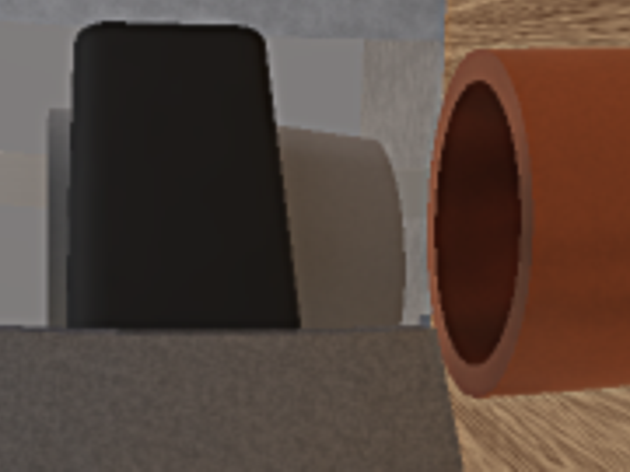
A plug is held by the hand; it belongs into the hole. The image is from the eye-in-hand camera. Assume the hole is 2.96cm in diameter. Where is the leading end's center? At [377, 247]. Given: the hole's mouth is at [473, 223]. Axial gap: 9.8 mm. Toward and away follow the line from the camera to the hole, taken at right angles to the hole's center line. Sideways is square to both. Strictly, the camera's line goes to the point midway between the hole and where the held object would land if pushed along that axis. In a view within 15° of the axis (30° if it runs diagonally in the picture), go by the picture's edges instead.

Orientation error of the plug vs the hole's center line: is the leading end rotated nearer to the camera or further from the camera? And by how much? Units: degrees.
0.2° further

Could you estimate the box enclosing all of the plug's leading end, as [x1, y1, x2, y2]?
[353, 139, 405, 355]

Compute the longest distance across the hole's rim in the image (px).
284

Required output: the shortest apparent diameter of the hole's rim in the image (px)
86

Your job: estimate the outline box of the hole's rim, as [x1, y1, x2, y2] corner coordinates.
[434, 81, 520, 365]

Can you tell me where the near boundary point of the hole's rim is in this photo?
[520, 220]

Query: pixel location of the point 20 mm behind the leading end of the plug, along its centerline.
[174, 258]

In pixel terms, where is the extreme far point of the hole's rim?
[434, 225]

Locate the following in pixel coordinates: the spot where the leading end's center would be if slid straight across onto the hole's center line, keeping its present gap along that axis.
[378, 224]

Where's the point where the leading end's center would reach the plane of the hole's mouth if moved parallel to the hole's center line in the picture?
[472, 246]
